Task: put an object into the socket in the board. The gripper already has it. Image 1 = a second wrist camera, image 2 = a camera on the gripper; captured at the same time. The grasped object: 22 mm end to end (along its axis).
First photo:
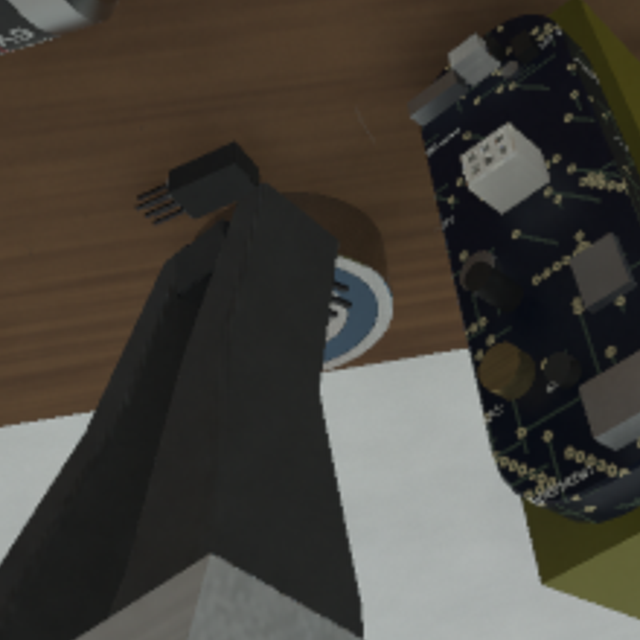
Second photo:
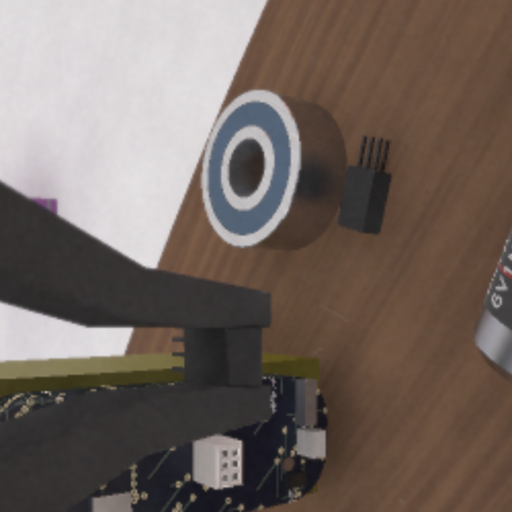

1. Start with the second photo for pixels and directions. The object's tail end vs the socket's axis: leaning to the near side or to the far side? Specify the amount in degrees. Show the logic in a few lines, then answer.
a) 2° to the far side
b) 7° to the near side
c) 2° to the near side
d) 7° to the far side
If it were straight, the object would be seen about 32° from end-on
It's seen about 25° from end-on
Its tail end leans 32 - 25 = 7° to the near side, so its tip points to the far side
Final answer: b
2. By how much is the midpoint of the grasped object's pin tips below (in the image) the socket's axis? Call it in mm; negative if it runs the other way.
-18.0
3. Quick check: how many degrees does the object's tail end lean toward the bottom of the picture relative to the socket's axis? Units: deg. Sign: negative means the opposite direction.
-1
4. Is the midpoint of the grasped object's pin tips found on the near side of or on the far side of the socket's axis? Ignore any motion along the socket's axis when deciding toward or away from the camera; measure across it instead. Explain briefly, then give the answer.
The second photo: tip at (180, 353), socket at (230, 465)
The first photo: tip at (334, 306), socket at (486, 154)
Let g be the gap along the axis, d the offset away from the second photo's camera, and s the offset downward in the second photo
s ≈ -18.0 mm
In the second photo it looks -14.2 mm out along the axis: 0.62 g + 0.78 d + 0.08 s = -14.2
In the first photo it looks 28.7 mm across the axis (down is positive): -0.66 d - 0.76 s = 28.7
Solving: g = 8.0 mm, d = -22.8 mm
Final answer: Near side
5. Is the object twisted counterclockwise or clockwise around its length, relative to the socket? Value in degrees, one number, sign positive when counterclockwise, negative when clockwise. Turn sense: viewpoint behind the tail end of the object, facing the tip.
-1
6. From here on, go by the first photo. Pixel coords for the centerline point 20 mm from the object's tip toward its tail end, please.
(213, 263)
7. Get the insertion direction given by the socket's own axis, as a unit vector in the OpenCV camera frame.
[0.59, 0.48, 0.65]
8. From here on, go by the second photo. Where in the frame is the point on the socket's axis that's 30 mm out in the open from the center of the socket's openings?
(335, 498)
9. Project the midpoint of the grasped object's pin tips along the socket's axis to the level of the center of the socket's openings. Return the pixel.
(156, 350)
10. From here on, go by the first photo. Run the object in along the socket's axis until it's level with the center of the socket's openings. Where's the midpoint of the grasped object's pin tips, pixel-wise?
(377, 330)
